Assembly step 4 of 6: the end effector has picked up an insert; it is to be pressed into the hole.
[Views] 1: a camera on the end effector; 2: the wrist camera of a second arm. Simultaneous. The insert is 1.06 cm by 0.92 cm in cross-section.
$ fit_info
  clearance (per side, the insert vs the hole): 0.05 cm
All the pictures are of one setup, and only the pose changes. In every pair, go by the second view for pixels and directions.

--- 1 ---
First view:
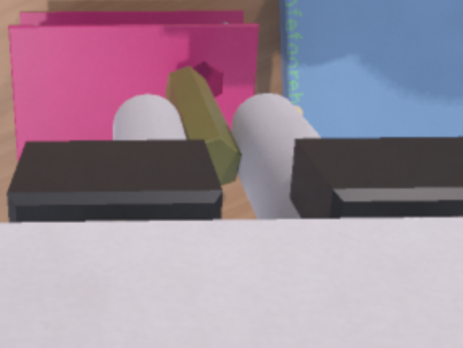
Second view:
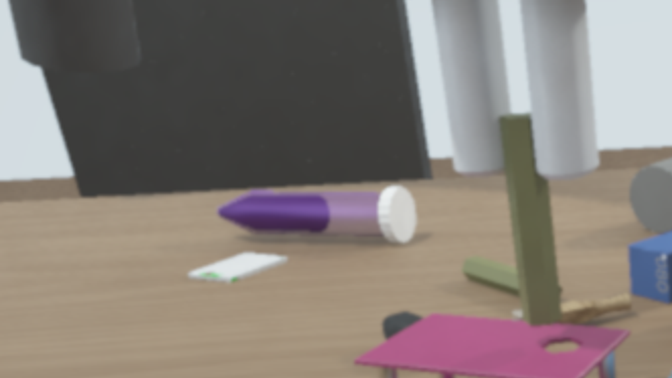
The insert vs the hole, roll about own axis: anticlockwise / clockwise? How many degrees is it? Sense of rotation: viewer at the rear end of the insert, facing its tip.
clockwise, 10.0 degrees
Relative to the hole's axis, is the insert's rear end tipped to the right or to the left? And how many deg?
0.0 degrees
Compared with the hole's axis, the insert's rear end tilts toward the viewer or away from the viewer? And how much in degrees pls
0.0 degrees
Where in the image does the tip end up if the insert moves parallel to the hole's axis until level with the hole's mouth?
[545, 341]

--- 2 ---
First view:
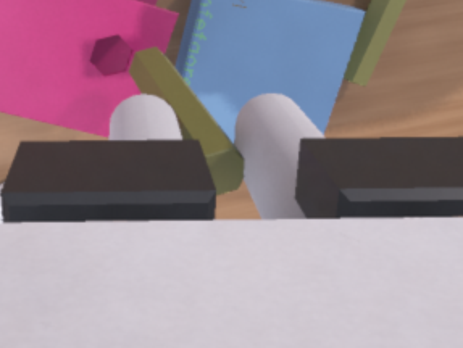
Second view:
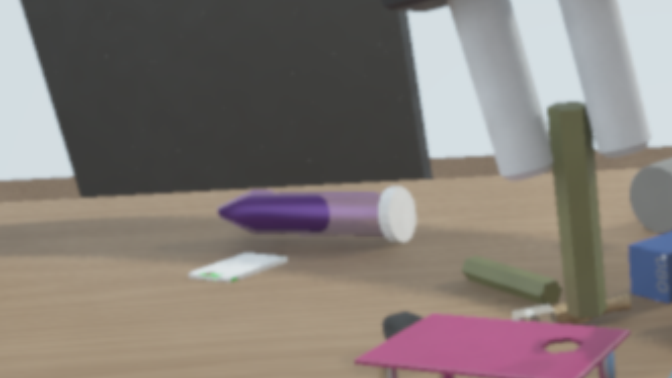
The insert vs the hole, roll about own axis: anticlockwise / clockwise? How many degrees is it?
anticlockwise, 1.1 degrees
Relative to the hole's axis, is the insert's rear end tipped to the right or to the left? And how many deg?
left, 0.1 degrees
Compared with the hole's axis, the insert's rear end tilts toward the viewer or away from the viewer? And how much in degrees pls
toward, 5.1 degrees
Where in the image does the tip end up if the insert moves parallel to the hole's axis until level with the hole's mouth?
[590, 344]

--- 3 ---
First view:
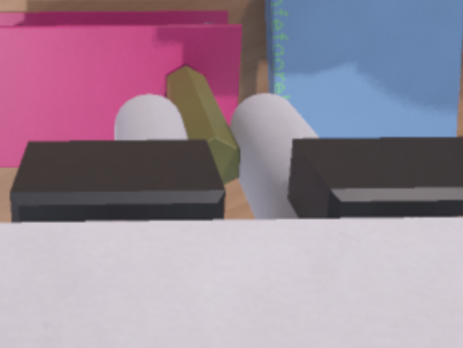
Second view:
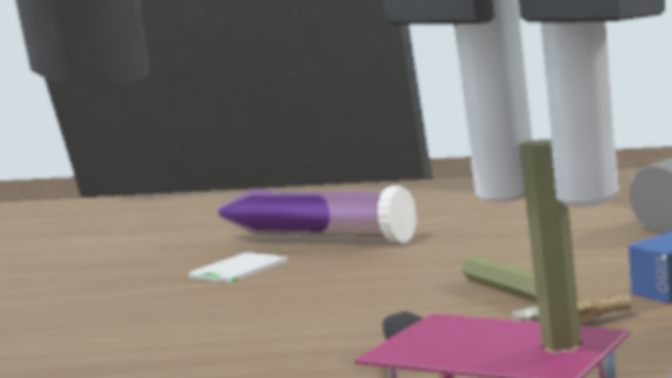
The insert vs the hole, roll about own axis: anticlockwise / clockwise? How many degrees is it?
0.0 degrees
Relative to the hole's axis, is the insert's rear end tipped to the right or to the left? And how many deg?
0.0 degrees
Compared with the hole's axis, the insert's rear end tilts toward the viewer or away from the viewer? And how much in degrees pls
0.0 degrees
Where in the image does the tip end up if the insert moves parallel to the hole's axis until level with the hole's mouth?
[561, 344]

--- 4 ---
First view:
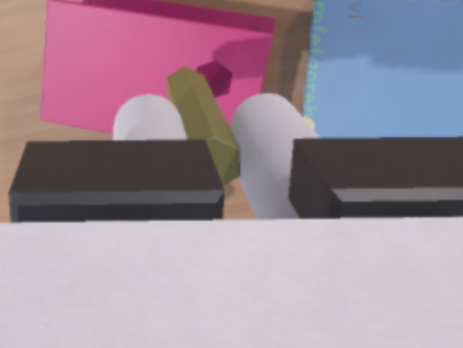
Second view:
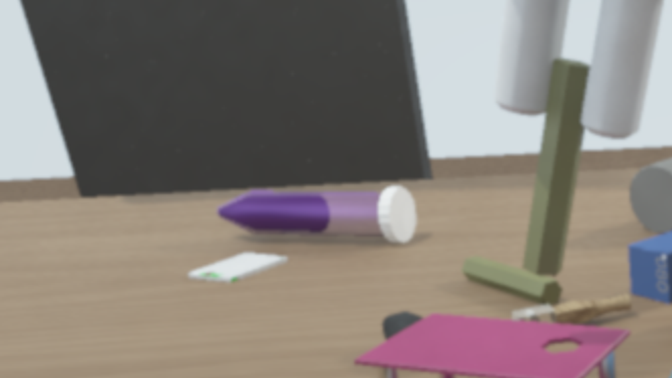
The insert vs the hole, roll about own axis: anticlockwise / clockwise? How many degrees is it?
anticlockwise, 10.1 degrees
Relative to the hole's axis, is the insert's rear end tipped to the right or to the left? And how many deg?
right, 14.1 degrees
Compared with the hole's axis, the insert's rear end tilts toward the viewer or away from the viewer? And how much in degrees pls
toward, 3.9 degrees
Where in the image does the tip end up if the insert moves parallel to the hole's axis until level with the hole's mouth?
[549, 339]
